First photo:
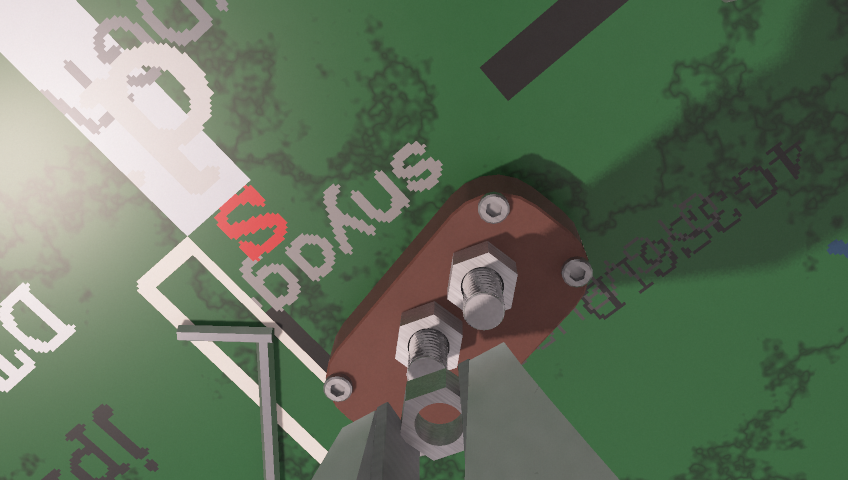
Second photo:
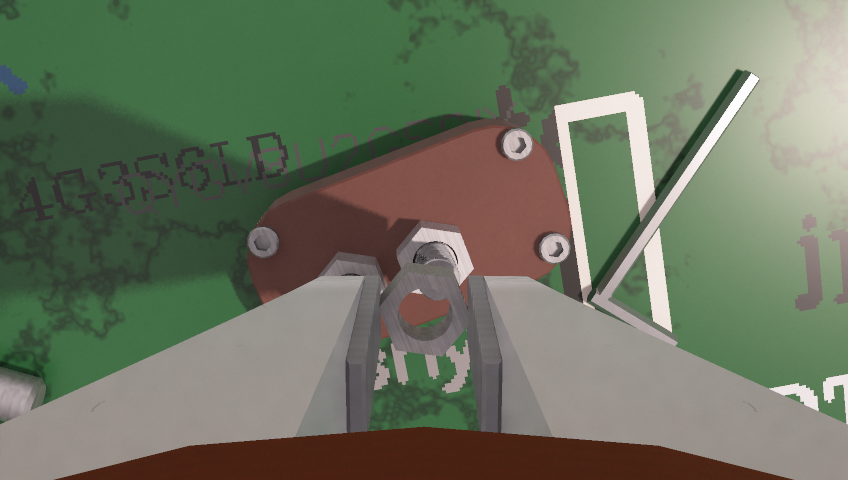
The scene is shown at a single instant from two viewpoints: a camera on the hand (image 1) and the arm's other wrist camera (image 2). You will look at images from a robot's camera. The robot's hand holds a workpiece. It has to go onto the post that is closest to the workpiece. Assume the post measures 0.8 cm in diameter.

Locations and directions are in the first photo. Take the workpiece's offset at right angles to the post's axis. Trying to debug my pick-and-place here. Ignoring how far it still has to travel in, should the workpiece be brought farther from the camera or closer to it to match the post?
Farther
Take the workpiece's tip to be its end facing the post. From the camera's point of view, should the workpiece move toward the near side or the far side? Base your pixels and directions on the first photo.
Toward the far side.
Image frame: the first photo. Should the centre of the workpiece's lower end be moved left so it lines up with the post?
Yes
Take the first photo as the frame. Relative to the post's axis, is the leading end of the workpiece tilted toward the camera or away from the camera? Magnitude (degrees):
Toward, 1°
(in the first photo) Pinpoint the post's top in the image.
[427, 375]
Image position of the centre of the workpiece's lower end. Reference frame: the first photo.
[439, 403]
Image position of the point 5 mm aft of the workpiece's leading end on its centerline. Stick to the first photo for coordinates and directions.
[439, 418]
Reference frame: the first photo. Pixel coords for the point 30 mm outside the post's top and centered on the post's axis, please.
[421, 467]
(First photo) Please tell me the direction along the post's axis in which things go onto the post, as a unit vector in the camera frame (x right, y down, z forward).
[0.03, -0.35, 0.93]
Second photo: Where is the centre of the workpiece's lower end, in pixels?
[423, 302]
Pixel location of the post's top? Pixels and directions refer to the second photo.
[438, 280]
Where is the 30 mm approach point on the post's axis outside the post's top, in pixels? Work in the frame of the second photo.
[449, 336]
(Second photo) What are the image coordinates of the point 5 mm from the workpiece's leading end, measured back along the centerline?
[424, 311]
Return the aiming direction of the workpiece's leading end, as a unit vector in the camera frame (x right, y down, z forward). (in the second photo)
[-0.04, -0.21, 0.98]
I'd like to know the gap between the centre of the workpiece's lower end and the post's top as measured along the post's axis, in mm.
13.0 mm
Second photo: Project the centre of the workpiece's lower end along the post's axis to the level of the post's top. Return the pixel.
[421, 280]
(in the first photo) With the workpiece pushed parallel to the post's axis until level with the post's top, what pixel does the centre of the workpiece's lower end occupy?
[440, 367]
